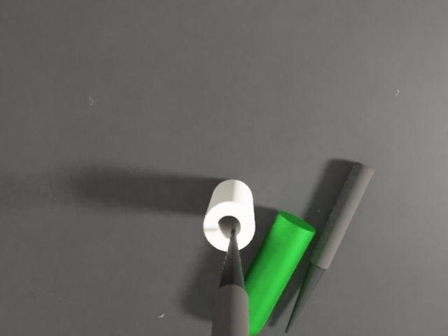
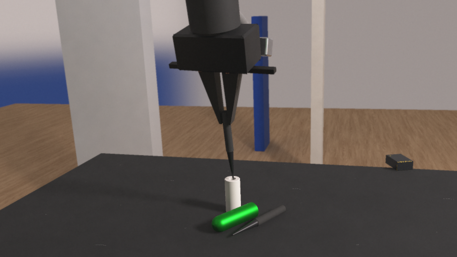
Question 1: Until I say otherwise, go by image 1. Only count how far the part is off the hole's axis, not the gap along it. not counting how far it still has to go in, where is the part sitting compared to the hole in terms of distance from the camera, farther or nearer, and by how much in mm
farther, 1.0 mm
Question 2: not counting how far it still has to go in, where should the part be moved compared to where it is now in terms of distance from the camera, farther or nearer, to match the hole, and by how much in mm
nearer, 1.0 mm
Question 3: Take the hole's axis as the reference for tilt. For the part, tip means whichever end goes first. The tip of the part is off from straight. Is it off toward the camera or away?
toward
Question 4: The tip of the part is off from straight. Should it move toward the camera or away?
away
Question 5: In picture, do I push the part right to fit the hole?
No
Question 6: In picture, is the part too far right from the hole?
Yes
